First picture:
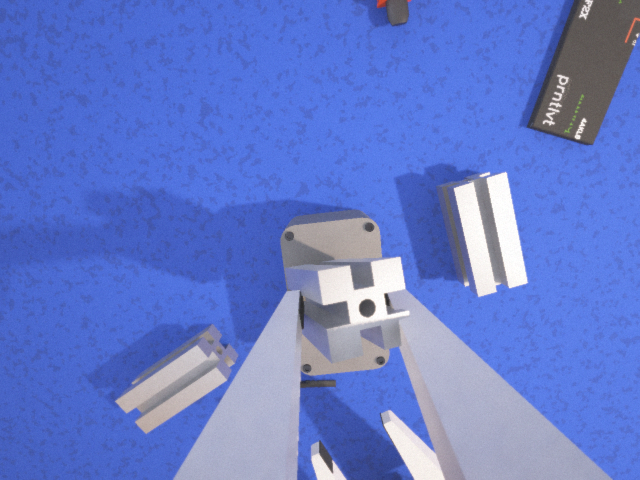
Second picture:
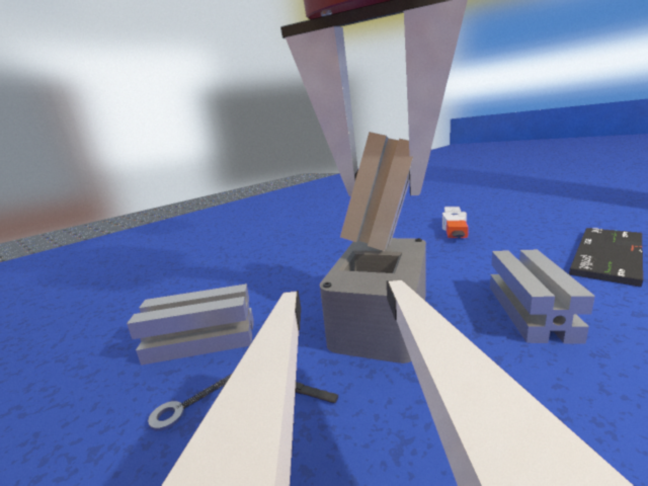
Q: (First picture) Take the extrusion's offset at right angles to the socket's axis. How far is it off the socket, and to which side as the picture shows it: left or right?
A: 7 mm to the left
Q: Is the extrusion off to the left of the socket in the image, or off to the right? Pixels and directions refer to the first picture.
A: It's off to the left.
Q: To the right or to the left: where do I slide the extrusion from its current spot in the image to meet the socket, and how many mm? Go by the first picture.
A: To the right, 7 mm
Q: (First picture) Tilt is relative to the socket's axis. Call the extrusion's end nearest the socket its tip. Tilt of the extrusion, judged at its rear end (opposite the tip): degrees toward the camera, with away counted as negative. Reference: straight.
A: 14.8°
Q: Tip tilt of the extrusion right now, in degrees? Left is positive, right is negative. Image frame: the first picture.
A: +15.4°
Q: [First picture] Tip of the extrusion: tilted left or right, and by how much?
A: Left by 15.4°
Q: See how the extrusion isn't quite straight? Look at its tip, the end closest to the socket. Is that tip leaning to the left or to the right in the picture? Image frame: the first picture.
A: Left
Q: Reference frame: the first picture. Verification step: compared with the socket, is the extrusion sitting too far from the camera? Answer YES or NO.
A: NO
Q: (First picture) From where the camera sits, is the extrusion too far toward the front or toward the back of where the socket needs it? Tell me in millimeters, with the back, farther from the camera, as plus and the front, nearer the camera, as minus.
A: -11 mm
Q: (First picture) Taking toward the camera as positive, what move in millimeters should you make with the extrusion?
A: -11 mm
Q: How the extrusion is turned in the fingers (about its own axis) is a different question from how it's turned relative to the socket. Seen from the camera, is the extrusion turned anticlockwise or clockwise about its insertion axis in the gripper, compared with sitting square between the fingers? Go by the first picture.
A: Anticlockwise
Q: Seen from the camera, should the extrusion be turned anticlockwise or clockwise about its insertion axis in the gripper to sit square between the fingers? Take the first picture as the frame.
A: Clockwise
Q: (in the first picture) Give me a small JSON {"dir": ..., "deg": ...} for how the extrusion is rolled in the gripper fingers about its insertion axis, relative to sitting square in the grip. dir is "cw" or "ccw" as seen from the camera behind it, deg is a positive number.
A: {"dir": "ccw", "deg": 2.5}
